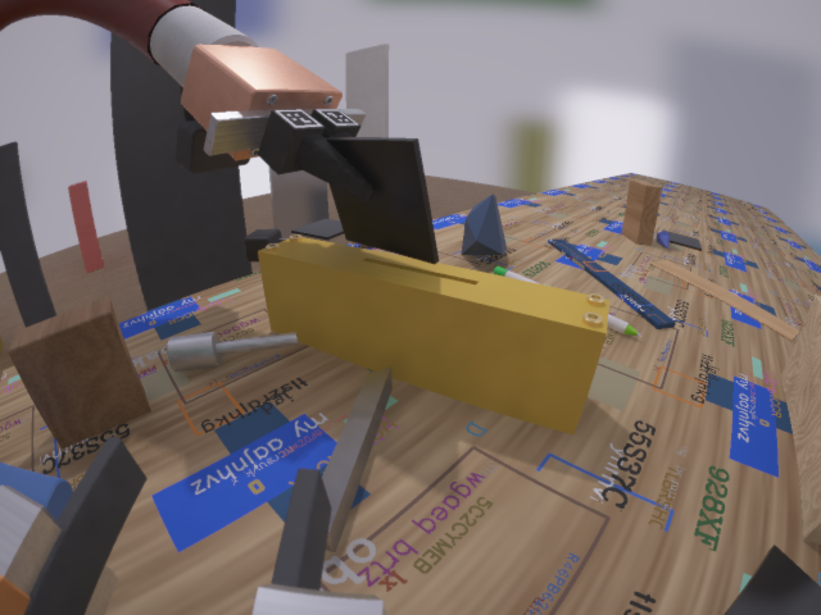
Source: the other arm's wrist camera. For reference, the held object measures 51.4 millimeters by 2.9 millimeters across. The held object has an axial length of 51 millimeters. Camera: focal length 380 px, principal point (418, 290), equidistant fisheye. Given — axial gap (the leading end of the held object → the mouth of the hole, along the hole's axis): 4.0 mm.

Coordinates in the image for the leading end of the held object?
(388, 249)

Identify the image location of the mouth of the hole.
(416, 270)

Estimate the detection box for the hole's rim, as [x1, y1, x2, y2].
[361, 257, 478, 285]

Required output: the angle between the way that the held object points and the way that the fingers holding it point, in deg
58

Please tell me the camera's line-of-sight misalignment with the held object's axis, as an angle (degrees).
59

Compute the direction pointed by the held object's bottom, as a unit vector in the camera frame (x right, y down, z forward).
[0.16, 0.77, 0.62]

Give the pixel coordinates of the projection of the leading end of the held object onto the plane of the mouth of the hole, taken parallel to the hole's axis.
(388, 258)

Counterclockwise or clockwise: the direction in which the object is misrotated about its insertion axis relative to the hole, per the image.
clockwise

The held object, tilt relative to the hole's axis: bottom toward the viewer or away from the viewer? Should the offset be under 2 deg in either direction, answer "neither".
away

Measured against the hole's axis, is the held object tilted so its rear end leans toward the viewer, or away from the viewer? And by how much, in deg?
13 deg toward

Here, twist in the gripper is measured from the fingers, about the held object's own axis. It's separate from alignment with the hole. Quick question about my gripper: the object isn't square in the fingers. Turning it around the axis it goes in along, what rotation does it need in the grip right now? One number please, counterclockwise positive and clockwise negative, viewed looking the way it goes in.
7°

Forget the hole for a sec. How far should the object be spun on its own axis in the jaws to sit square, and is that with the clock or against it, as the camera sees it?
7 degrees against the clock

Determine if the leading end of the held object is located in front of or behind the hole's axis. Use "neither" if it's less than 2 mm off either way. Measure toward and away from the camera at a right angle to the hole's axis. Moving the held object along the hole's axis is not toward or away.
behind

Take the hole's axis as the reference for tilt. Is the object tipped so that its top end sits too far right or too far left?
left
